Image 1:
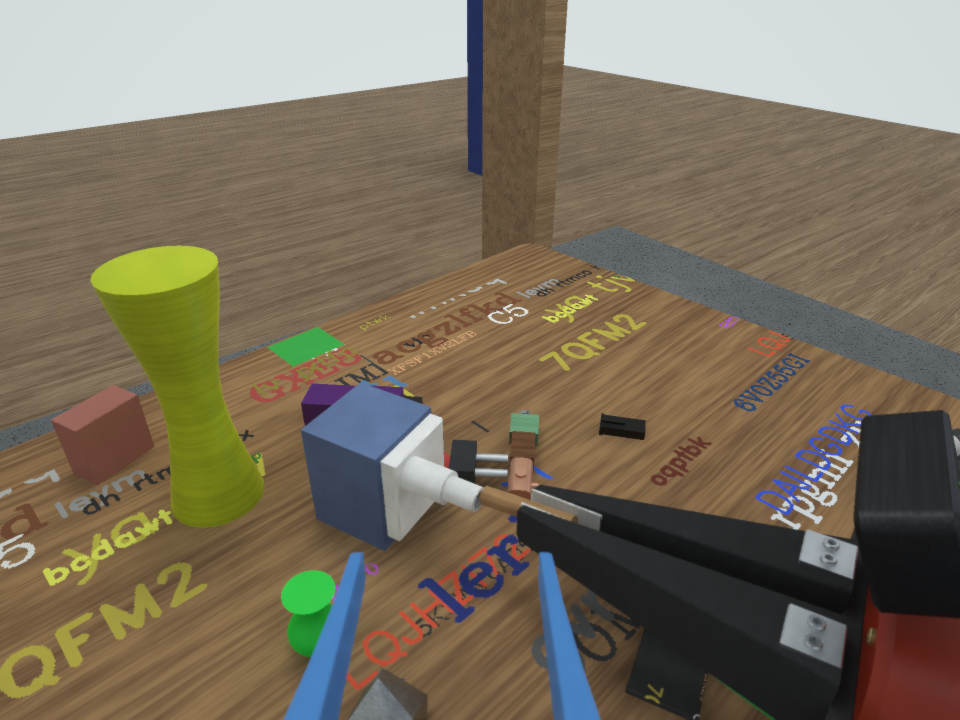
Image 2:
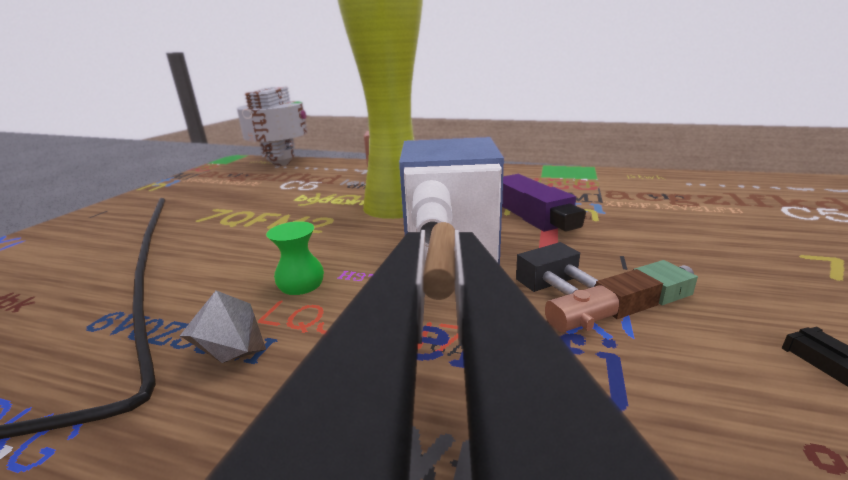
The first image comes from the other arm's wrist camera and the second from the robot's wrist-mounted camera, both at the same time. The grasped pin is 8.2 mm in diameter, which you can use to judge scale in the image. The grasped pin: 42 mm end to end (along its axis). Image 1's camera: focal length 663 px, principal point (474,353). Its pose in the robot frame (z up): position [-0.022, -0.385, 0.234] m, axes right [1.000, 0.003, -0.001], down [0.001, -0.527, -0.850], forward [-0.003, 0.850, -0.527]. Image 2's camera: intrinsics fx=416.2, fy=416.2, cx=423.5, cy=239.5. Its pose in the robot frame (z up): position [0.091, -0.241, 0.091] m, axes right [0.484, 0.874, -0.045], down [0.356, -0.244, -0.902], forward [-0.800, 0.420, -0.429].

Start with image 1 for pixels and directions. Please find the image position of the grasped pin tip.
(484,495)
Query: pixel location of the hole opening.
(478,500)
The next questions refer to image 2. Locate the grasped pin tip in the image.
(443,233)
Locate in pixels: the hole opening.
(432,233)
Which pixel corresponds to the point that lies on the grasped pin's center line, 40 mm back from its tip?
(438,281)
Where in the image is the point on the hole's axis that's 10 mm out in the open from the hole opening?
(432,246)
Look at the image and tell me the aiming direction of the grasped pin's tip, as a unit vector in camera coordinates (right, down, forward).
[0.08, -0.31, 0.95]
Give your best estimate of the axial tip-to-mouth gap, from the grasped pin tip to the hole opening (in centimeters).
0.07 cm
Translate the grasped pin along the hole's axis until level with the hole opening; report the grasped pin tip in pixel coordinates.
(443,232)
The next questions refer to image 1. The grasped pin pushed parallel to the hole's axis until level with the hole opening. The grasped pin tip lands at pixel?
(483,494)
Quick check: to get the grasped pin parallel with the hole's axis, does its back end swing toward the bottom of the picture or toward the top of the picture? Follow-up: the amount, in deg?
Down, 2°
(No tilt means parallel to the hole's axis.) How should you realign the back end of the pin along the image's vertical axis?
Tilt it down
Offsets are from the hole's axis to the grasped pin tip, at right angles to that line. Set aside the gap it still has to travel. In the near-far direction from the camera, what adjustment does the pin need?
Move it nearer the camera.
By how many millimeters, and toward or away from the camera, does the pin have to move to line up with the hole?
2.6 mm toward the camera.
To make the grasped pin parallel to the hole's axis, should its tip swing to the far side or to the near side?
Near side
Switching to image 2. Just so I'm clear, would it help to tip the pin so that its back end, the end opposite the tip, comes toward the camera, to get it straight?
No
